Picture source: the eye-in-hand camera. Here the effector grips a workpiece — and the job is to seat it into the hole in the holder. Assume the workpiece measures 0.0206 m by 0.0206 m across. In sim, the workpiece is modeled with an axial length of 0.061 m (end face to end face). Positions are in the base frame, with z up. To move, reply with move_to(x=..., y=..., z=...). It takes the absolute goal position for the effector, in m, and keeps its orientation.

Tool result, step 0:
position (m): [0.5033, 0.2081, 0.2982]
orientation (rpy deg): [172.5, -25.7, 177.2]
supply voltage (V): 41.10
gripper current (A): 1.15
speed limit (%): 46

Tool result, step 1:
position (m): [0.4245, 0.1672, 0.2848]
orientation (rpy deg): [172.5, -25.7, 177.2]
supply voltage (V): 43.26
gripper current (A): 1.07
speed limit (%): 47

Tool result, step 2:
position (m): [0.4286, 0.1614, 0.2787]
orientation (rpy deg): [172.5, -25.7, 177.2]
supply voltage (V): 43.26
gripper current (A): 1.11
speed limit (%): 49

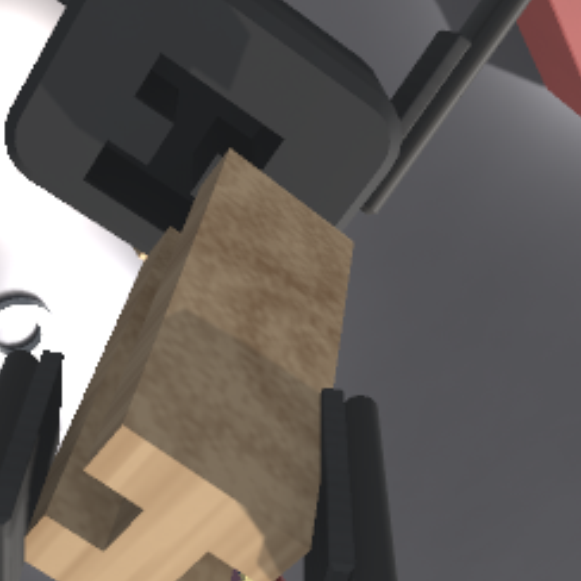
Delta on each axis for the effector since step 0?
[-0.0747, -0.0467, -0.0195]
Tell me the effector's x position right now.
0.4286 m
